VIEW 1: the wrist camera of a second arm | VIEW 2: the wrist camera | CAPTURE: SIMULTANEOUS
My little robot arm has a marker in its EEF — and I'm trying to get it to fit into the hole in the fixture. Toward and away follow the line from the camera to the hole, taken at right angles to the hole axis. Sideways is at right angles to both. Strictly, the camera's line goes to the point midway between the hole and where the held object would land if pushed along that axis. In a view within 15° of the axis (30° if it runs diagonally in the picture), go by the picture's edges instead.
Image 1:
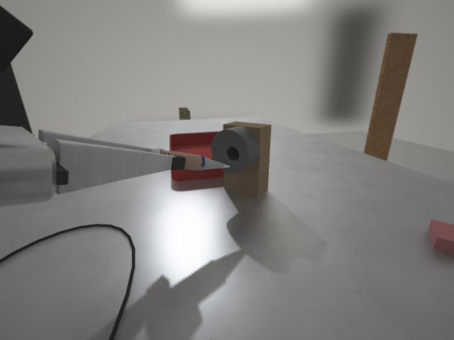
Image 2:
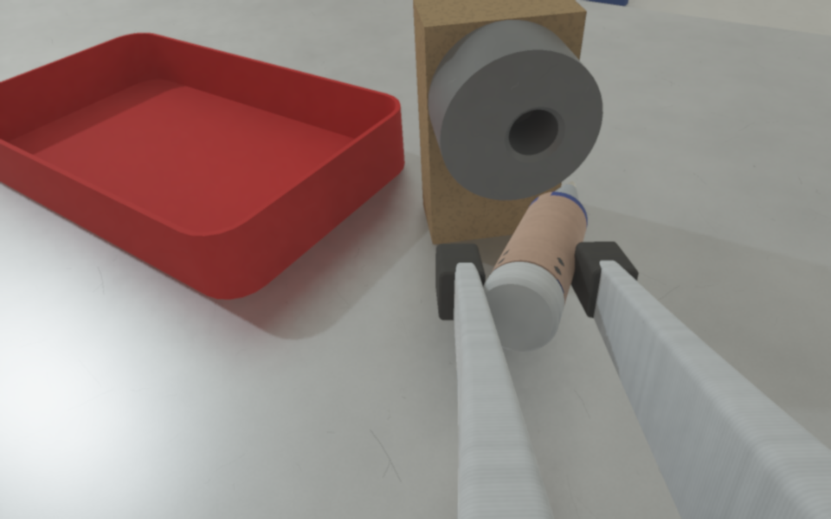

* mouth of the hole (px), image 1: (232, 154)
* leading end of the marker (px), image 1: (229, 166)
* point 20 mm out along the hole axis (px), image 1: (223, 158)
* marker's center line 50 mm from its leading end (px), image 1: (191, 161)
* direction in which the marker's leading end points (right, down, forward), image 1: [0.87, 0.10, 0.49]
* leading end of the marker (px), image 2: (572, 183)
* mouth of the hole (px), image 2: (535, 135)
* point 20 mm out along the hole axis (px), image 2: (552, 164)
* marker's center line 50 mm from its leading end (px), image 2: (549, 236)
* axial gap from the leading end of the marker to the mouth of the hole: 18.6 mm
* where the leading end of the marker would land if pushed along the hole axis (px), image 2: (555, 156)
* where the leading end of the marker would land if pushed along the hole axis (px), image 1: (237, 162)
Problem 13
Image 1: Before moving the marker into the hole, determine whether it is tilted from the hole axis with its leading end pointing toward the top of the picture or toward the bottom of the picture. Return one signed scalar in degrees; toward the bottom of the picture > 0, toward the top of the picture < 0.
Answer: 27.7
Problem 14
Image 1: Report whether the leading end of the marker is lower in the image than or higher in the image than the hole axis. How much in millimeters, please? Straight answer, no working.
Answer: lower, 12.9 mm
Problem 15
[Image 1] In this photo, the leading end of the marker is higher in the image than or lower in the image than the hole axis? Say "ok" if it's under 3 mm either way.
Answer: lower
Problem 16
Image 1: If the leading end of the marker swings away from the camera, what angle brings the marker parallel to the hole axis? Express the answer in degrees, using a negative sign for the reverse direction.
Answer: 17.4
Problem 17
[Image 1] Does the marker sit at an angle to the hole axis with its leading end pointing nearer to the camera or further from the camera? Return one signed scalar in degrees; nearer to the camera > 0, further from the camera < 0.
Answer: 17.4
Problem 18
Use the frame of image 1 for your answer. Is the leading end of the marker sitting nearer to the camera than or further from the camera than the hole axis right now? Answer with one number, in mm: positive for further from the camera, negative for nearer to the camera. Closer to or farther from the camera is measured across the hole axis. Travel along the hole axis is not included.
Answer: -2.8
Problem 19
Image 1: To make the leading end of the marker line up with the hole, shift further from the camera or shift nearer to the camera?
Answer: further
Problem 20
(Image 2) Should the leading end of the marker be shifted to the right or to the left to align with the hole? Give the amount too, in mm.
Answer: left, 2.4 mm
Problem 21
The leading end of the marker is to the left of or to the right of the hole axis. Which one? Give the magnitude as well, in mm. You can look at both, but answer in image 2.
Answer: right, 2.4 mm
